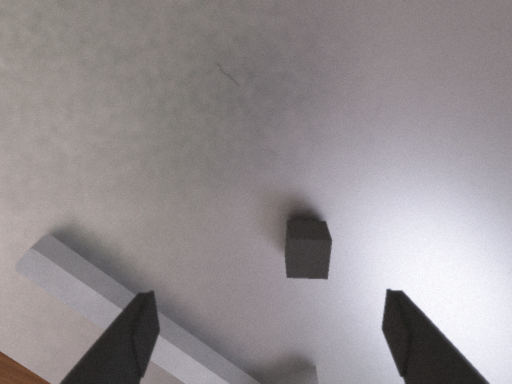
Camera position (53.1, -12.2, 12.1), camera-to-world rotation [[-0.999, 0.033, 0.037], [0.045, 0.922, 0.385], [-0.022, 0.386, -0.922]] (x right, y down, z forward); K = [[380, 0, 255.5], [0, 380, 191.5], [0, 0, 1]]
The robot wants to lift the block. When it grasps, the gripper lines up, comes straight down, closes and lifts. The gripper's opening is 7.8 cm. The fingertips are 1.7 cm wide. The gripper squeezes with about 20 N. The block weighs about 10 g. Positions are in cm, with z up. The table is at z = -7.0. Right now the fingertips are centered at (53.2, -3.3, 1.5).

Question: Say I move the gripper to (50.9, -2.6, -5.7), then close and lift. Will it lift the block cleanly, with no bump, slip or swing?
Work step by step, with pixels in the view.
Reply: Open fingertips: (239, 229) and (388, 227)
Their height above the table: 1.3 cm
Way in: clear.
The fingers overlap it by 0.9 cm from their tips.
Width at the pads: 2.2 cm
Once gripped, the pads press on it head-on.
Weight: about 10 g
Center of mass: (306, 248), 1.0 cm horizontally from the middle of where it's gripped
The pads can hold that.
Answer: Yes.
